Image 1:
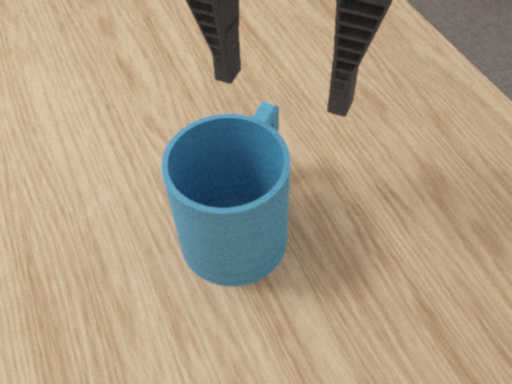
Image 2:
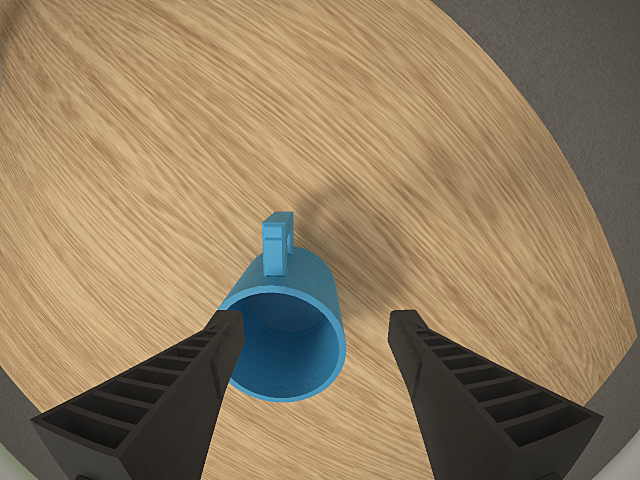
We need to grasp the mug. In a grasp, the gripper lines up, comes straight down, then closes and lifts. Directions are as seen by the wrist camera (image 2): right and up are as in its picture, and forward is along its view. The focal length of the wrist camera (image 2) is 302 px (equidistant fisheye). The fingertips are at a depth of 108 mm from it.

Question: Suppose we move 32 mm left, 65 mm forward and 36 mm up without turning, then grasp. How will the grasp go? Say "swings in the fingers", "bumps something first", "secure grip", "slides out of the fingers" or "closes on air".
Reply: secure grip

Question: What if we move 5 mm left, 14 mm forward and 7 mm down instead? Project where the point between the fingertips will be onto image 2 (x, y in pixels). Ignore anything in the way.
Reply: (305, 335)

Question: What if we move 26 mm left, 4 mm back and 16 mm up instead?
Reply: (242, 286)
